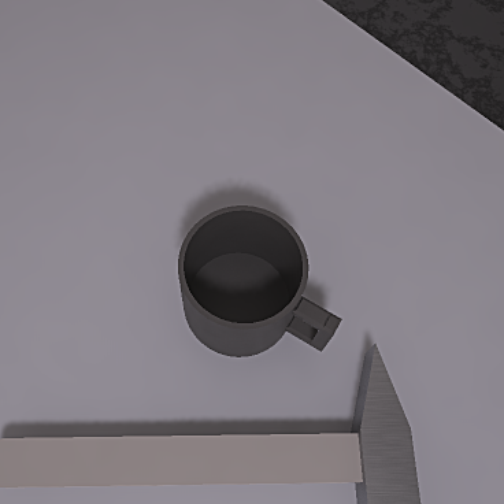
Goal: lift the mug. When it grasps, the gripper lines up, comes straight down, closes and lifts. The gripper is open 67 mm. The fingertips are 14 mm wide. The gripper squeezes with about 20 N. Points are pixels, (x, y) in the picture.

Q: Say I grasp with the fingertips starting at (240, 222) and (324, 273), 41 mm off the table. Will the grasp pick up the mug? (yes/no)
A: no
